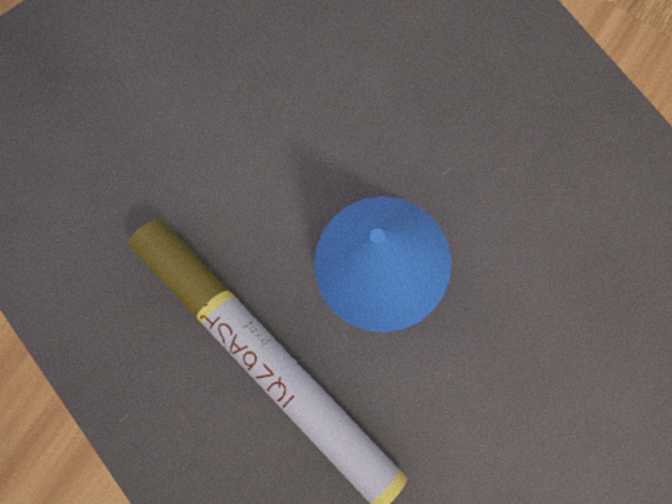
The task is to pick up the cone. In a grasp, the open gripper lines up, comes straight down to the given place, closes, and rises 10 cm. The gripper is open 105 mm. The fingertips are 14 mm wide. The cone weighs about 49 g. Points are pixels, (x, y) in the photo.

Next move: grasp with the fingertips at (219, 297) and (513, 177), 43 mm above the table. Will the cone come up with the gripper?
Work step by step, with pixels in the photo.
Way in: clear.
The fingers overlap it by 17 mm from their tips.
Width at the pads: 18 mm
Once gripped, the pads press on it about 25° from head-on.
Weight: about 49 g
Center of mass: (381, 257), 3 mm horizontally from the middle of where it's gripped
The pads can hold that.
Answer: Yes
